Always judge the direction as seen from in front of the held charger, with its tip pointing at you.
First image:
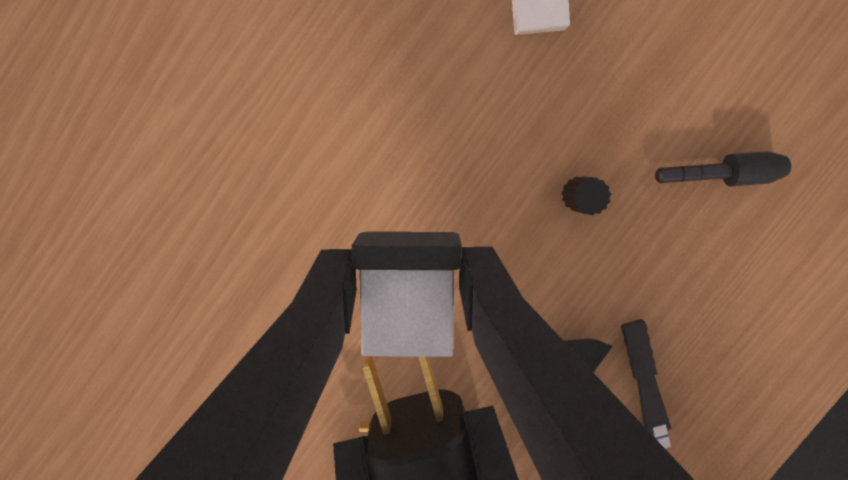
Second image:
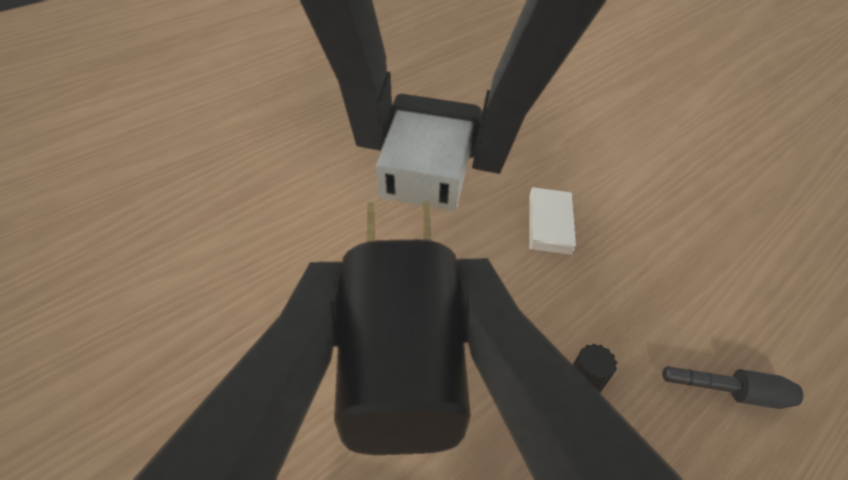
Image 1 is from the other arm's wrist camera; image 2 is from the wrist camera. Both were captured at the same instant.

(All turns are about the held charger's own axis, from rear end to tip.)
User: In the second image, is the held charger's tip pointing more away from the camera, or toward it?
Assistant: away
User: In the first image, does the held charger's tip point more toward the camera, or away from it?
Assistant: toward
